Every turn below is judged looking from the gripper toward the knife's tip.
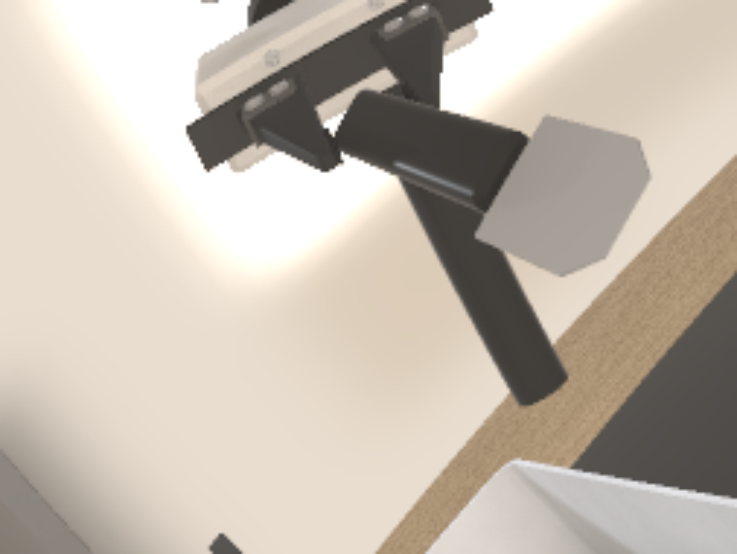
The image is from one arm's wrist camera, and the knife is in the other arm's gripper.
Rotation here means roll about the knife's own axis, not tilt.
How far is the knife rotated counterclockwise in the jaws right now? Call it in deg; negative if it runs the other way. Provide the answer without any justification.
-27.7
